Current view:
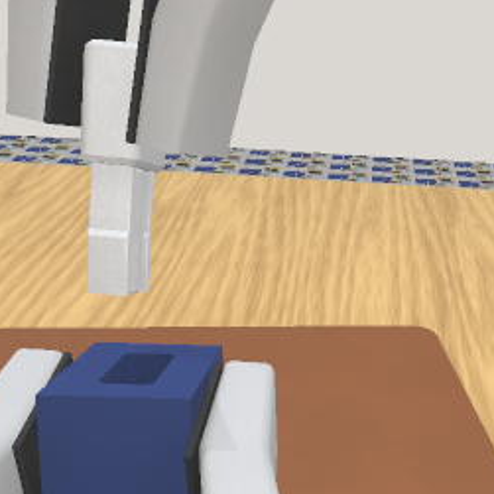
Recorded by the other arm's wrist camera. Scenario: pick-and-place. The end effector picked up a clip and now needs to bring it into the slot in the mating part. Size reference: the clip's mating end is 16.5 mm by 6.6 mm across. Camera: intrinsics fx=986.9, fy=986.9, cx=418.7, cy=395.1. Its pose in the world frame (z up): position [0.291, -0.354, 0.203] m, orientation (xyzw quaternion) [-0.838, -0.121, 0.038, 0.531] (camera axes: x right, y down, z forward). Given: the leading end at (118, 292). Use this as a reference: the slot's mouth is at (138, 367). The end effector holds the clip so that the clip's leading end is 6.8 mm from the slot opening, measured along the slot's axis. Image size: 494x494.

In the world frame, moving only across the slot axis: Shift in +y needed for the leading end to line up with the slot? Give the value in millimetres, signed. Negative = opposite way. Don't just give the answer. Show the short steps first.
Move right ≈ 2.6 mm, along [0.87, 0.50, -0.02]
Move away from the camera ≈ -25.2 mm, along [-0.49, 0.85, -0.16]
y: 2.6 × 0.5 + -25.2 × 0.85 = -20.1 mm
=> -20.1

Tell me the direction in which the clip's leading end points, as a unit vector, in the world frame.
[0.04, -0.29, -0.96]

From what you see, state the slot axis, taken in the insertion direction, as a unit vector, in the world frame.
[0.06, -0.15, -0.99]

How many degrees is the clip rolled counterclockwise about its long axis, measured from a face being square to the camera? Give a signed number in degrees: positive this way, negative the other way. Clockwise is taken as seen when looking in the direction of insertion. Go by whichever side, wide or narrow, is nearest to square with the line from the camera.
-15

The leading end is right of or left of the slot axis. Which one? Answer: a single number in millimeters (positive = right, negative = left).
-2.6

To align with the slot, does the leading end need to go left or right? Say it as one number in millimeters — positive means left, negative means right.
-2.6

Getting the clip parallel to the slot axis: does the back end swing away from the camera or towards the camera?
towards

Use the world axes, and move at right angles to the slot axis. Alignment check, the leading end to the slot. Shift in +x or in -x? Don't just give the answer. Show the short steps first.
Move right ≈ 2.6 mm, along [0.87, 0.50, -0.02]
Move away from the camera ≈ -25.2 mm, along [-0.49, 0.85, -0.16]
x: 2.6 × 0.87 + -25.2 × -0.49 = 14.6 mm
=> +x

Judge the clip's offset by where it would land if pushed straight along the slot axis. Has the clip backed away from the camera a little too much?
Yes

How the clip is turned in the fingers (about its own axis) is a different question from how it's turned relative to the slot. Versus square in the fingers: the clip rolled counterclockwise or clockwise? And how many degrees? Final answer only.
counterclockwise, 17 degrees

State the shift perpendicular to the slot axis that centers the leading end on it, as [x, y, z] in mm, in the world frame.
[14.7, -20.3, 4.0]
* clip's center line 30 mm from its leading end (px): (126, 111)
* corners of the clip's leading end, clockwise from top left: (85, 292), (111, 288), (148, 291), (126, 296)
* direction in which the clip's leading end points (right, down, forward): [-0.09, 0.98, 0.15]
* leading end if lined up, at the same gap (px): (136, 323)
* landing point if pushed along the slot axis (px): (120, 330)
